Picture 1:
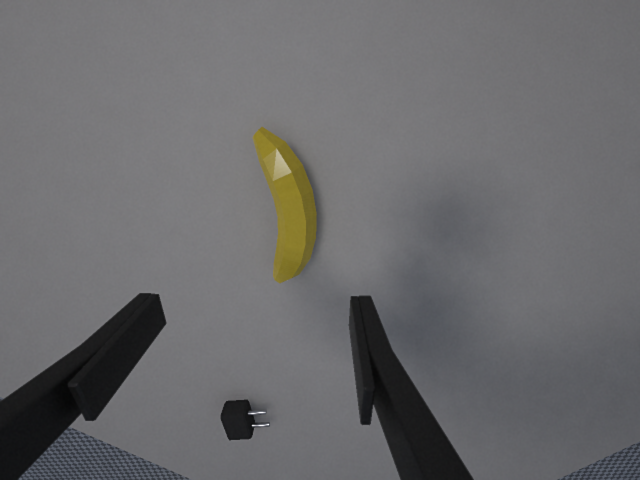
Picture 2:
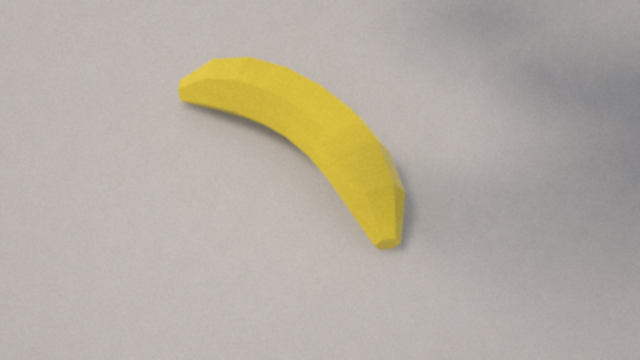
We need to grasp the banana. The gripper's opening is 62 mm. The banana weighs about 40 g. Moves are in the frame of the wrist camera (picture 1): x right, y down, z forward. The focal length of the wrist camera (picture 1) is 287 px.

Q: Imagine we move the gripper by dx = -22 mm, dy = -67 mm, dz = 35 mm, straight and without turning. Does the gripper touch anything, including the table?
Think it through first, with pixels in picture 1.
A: Path of the gripper's tip: [256, 309] to [225, 142]
Height above the table: 121 mm to 62 mm
Nothing is in the way.
Answer: No.

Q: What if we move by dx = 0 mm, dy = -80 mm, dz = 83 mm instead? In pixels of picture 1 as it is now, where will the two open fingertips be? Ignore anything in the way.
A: [236, 148] and [335, 149]

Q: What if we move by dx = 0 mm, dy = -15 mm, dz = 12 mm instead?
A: [182, 261] and [347, 262]

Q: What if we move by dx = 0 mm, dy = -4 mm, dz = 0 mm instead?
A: [163, 296] and [349, 299]

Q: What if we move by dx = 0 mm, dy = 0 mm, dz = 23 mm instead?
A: [193, 295] and [343, 297]

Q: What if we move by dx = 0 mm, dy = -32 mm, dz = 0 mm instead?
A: [163, 211] and [349, 213]

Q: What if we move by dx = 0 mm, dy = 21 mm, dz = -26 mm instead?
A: [105, 419] and [360, 422]

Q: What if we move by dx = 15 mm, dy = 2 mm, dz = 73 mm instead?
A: [257, 281] and [362, 282]

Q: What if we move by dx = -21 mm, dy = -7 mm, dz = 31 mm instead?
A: [154, 276] and [294, 278]
